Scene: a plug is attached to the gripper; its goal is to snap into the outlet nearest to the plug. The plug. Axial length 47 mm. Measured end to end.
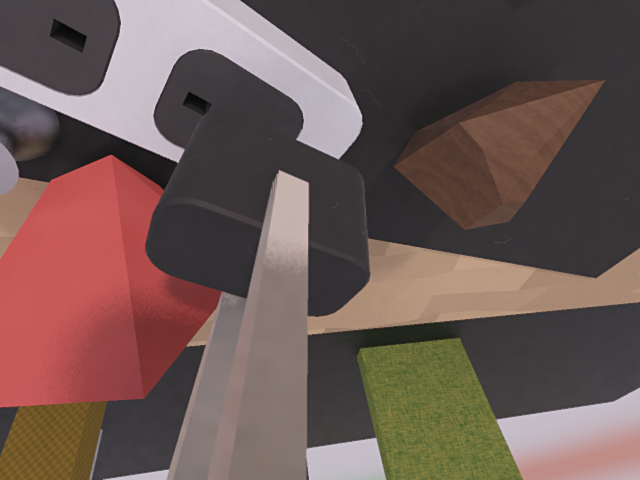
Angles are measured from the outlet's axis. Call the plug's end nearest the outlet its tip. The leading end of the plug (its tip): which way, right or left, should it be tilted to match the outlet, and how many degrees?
Left, 11°
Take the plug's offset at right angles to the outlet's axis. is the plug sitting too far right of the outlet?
yes
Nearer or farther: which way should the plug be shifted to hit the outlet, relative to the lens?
Farther
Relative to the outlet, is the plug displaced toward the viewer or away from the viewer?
Toward the viewer
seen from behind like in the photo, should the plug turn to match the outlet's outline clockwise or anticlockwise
clockwise
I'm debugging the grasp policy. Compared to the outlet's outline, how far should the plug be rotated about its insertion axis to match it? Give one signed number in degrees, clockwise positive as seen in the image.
10°
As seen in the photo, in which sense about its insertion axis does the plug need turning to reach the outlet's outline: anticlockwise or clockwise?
clockwise
